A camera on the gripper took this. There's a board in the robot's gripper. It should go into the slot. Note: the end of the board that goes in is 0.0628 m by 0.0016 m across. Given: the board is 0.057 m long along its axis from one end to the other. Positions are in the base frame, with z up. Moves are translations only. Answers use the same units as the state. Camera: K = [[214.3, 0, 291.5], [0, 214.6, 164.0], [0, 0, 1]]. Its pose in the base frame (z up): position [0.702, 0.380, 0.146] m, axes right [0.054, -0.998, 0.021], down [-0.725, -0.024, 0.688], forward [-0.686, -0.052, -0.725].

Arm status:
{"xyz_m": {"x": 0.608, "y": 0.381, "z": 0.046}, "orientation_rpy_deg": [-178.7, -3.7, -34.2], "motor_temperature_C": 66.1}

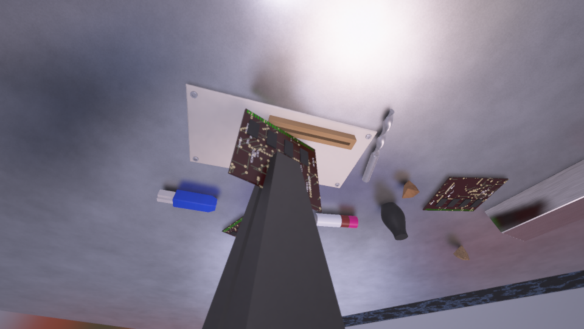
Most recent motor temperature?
66.1 C
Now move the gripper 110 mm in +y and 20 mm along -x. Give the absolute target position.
{"x": 0.588, "y": 0.491, "z": 0.046}
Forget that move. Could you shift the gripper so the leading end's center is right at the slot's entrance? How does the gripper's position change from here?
{"x": -0.006, "y": -0.023, "z": -0.004}
